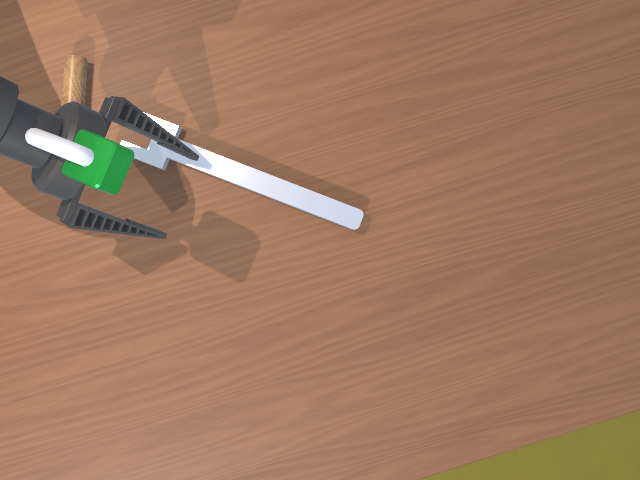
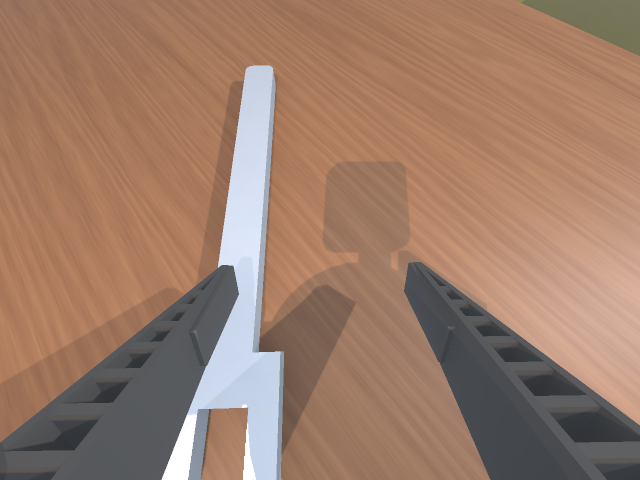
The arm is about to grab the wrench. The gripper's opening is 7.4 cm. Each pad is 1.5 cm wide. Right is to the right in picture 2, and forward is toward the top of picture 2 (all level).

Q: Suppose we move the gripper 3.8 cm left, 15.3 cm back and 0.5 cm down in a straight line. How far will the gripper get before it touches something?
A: About 13.3 cm
